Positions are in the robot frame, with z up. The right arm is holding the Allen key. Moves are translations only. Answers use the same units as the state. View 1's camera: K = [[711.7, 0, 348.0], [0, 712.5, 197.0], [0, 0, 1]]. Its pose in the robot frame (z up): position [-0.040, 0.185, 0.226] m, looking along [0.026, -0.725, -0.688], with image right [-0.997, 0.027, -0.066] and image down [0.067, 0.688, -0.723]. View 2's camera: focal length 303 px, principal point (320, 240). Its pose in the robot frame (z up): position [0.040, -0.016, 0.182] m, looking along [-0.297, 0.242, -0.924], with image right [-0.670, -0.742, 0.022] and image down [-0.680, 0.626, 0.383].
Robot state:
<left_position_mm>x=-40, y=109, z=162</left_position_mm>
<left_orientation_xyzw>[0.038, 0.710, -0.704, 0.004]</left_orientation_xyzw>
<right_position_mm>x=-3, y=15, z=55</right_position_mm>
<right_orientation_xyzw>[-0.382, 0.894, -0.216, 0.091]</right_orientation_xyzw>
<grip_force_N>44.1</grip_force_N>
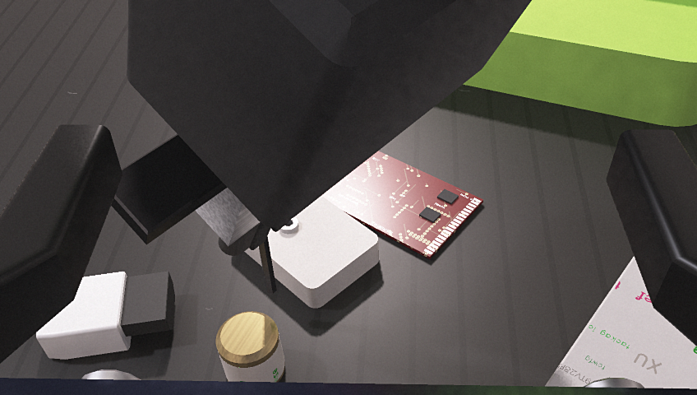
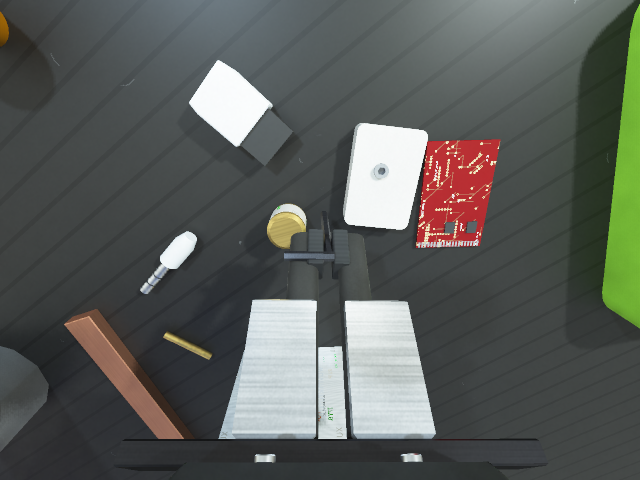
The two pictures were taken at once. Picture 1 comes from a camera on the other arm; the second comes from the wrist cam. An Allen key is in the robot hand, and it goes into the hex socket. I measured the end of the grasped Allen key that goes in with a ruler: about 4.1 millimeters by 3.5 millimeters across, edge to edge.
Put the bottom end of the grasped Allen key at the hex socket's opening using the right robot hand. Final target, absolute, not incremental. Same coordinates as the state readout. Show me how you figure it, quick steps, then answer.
Now at x=-3, y=15, z=55
Move by x=-4, y=-39, z=-4
x: -3 - 4 = -7
y: 15 - 39 = -24
z: 55 - 4 = 51
Answer: x=-7, y=-24, z=51
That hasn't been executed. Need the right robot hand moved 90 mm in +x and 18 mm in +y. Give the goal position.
x=87, y=33, z=55
